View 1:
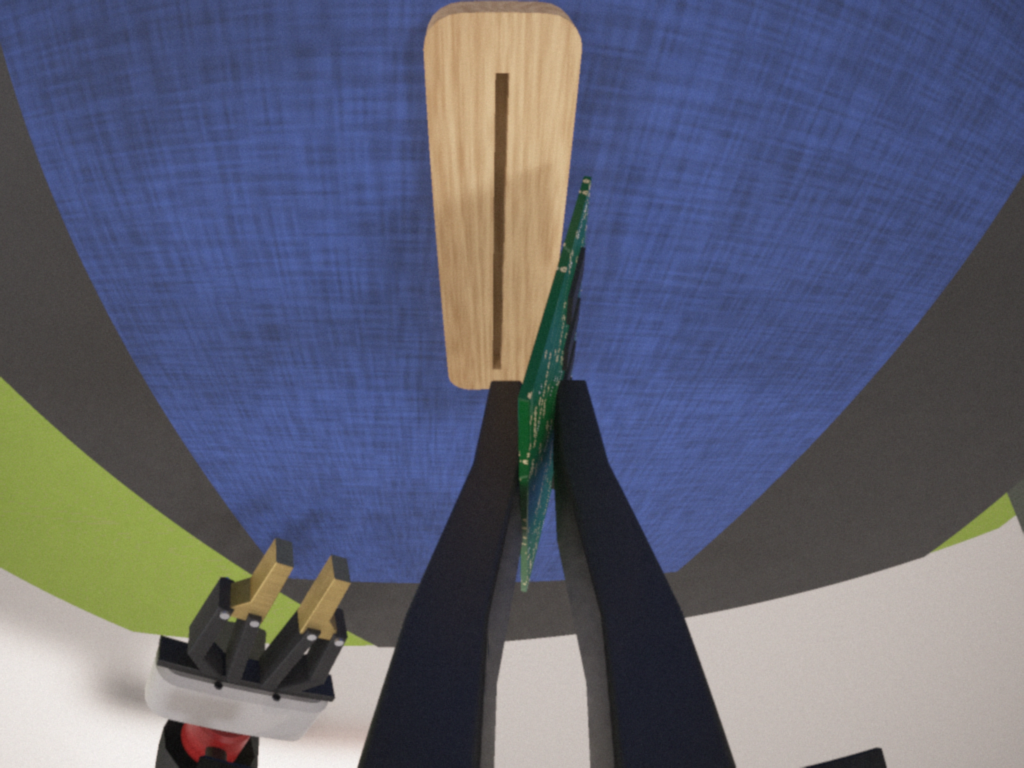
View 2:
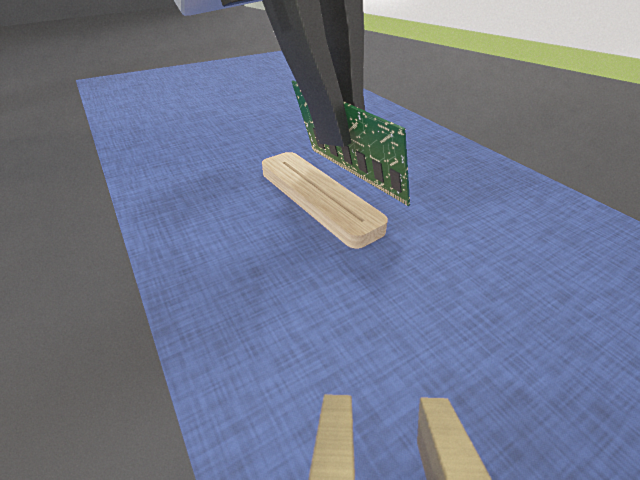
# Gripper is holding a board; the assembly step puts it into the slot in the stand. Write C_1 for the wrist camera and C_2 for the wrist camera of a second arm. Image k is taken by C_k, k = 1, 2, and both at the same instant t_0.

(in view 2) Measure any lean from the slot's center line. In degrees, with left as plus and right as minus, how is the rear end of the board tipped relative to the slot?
+13°

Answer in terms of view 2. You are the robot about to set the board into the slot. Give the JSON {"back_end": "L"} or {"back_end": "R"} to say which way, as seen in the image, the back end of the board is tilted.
{"back_end": "L"}

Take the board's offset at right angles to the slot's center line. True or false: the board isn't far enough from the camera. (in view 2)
True

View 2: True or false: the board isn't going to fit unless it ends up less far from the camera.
False

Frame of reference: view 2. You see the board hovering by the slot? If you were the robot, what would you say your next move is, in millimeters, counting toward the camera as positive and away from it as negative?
-0.6 mm

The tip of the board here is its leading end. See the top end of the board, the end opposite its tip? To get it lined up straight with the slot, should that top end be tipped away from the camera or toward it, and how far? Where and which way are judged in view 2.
Away from the camera, 13 degrees.

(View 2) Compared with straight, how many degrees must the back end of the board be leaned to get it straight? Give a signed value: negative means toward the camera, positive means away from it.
+13°

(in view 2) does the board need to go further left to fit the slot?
yes

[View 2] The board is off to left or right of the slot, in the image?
Right

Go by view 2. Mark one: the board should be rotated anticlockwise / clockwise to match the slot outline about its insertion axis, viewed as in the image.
clockwise
